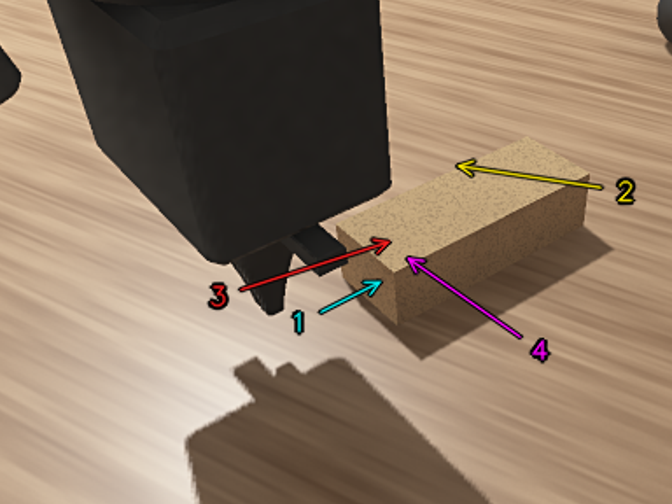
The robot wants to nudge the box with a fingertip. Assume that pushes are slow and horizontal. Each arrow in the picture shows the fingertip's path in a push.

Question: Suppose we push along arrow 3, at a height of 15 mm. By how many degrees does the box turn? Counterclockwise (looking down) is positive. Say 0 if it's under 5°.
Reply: 0
